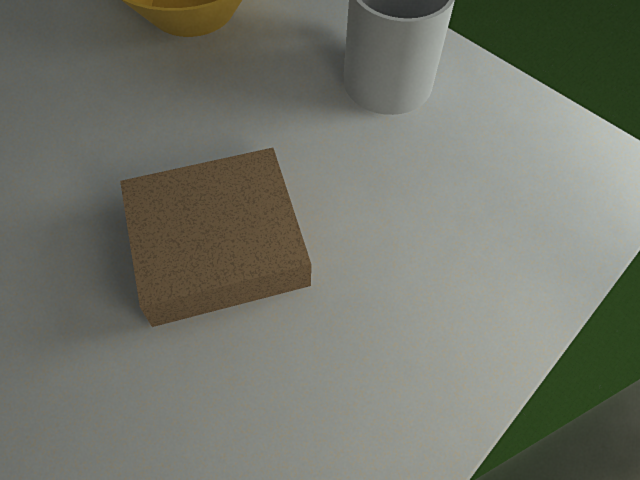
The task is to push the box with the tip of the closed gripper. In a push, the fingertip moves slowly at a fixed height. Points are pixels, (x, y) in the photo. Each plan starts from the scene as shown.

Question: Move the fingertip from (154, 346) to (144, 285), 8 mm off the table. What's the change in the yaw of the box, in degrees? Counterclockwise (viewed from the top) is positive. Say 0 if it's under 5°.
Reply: -20

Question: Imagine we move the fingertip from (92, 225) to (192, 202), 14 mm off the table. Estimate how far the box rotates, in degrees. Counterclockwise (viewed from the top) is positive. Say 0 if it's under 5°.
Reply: -23

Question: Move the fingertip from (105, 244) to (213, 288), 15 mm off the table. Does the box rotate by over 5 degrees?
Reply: Yes.
